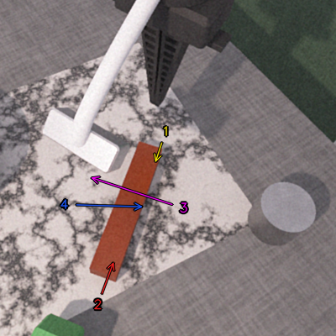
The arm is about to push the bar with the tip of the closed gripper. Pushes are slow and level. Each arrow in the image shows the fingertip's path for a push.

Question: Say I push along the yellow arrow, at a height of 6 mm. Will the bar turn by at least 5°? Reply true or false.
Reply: false
